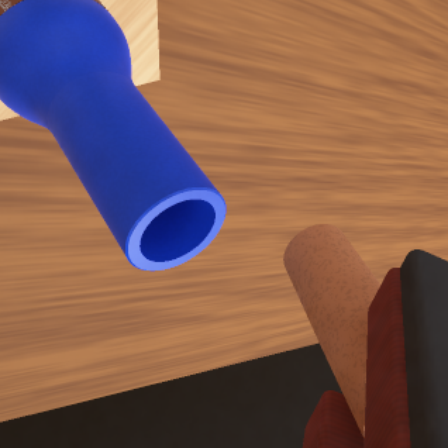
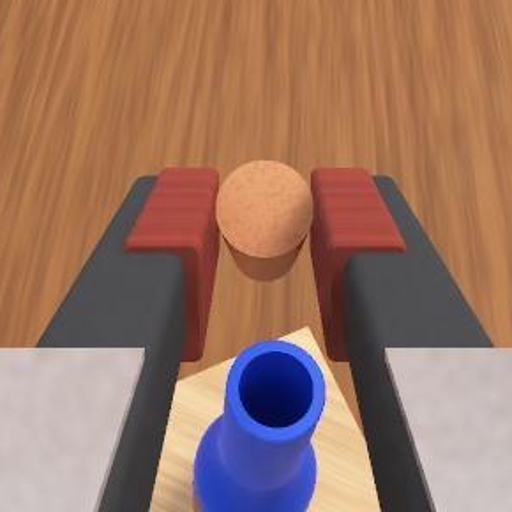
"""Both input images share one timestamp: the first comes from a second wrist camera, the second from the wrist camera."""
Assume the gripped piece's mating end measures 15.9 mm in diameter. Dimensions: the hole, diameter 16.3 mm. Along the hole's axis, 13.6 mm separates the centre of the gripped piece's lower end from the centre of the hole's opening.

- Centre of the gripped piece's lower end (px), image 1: (315, 251)
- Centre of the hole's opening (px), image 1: (179, 231)
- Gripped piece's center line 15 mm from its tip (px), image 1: (341, 297)
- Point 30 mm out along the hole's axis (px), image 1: (256, 343)
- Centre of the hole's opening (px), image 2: (276, 388)
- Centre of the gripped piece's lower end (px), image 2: (264, 248)
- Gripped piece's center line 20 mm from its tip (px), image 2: (264, 232)
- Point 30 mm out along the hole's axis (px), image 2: (290, 335)
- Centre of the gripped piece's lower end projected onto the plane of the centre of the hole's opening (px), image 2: (260, 275)
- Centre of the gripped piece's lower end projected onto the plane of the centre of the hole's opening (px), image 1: (281, 212)
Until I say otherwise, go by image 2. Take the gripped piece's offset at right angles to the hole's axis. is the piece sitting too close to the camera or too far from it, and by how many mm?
too far from the camera, 24.9 mm
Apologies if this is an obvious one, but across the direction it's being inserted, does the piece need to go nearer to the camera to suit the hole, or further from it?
nearer
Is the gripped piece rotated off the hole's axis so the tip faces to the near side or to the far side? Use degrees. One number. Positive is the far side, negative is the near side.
19
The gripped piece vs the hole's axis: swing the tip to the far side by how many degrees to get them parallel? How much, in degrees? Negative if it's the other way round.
-19
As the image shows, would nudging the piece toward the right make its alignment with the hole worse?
No
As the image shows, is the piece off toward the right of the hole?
No
